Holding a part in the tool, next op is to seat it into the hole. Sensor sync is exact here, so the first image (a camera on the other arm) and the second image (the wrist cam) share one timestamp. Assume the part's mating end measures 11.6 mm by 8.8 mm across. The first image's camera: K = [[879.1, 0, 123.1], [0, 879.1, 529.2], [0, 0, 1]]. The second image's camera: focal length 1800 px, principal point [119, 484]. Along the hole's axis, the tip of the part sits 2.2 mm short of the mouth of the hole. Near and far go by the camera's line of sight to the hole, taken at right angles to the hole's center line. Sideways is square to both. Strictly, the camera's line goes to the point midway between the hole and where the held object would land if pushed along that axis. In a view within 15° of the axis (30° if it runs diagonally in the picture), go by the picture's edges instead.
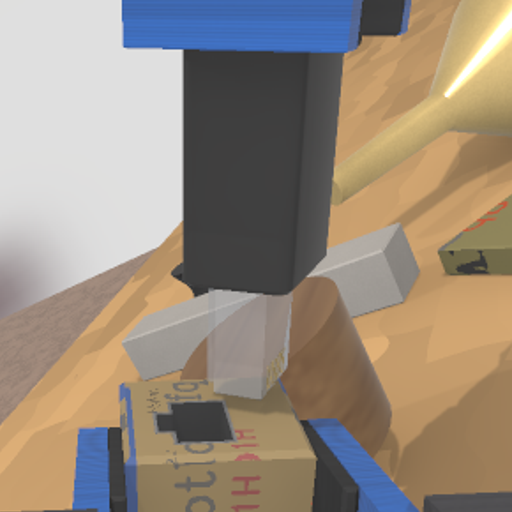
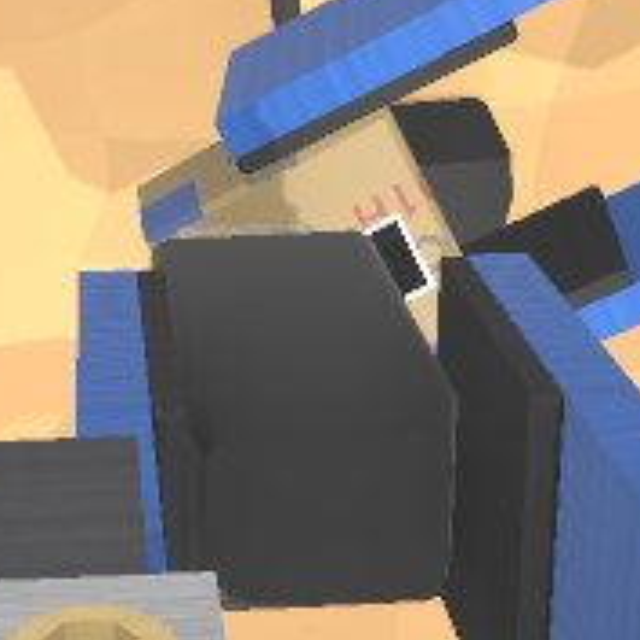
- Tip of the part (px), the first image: [251, 381]
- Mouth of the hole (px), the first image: [200, 421]
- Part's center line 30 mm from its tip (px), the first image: [262, 145]
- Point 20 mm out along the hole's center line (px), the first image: [203, 268]
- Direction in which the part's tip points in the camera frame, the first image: [0.04, 0.84, 0.54]
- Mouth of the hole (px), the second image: [353, 283]
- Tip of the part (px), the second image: [244, 260]
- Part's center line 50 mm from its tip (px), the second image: [318, 491]
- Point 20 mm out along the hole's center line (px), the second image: [388, 359]
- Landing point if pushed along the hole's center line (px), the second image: [242, 252]
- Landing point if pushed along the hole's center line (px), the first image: [250, 395]
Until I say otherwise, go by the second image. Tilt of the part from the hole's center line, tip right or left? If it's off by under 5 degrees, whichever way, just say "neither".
neither
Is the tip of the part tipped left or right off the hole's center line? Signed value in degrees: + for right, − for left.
0
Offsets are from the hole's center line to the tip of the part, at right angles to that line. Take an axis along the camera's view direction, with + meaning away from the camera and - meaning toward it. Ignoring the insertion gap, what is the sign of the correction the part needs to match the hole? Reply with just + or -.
+
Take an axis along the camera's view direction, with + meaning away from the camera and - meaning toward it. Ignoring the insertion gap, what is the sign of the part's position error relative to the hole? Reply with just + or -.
-
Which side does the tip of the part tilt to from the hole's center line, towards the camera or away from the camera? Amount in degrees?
0 degrees
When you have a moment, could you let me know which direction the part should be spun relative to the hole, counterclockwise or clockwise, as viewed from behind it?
Counterclockwise
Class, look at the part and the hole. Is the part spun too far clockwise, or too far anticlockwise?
clockwise
